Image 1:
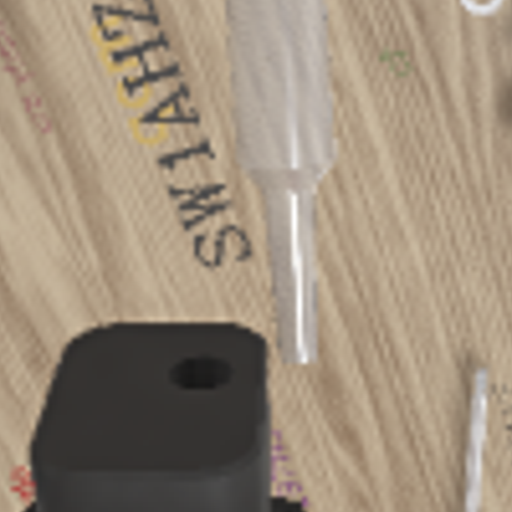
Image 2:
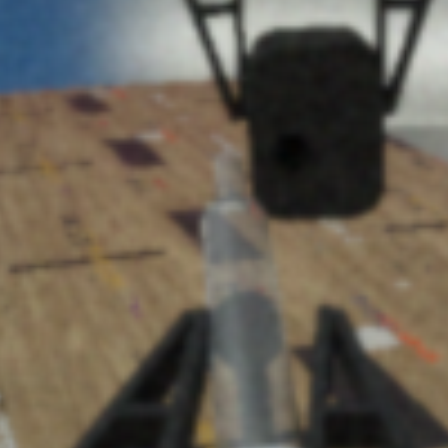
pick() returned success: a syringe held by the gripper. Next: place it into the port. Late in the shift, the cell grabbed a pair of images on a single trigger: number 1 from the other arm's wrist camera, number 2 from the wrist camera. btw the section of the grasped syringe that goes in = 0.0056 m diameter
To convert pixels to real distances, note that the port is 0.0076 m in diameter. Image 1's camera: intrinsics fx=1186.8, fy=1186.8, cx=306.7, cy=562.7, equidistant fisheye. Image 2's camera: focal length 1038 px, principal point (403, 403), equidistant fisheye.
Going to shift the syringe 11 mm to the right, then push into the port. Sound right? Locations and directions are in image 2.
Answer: Not yet. Swing the syringe's back end 3 deg to the left and 12 deg toward the top of the picture, pivoting on its tip. Then make that move, and slide it straight in.
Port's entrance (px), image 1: (201, 372)
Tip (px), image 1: (298, 357)
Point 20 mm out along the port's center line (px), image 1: (192, 210)
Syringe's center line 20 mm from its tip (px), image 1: (287, 183)
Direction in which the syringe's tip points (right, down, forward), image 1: [0.06, 0.89, 0.45]
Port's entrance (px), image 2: (289, 153)
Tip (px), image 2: (228, 161)
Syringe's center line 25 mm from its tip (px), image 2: (235, 232)
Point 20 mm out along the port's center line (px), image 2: (293, 183)
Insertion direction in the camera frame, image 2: [-0.13, -0.47, 0.87]
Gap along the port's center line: 2 mm
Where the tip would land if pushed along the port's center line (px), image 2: (228, 159)
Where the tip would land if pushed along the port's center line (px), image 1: (298, 370)
